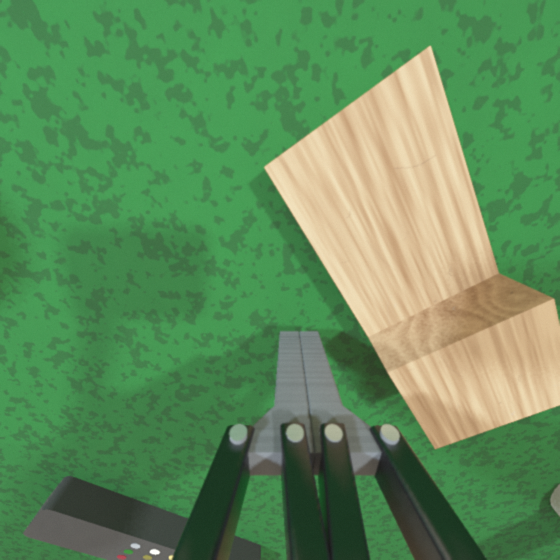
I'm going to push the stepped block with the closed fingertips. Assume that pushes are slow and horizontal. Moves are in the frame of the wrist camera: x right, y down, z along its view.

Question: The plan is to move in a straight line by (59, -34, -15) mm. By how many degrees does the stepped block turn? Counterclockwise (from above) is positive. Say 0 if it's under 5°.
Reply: -35

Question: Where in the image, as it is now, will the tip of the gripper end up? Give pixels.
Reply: (448, 264)

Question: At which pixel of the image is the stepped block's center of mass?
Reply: (428, 306)

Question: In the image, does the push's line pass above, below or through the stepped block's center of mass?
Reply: Above it
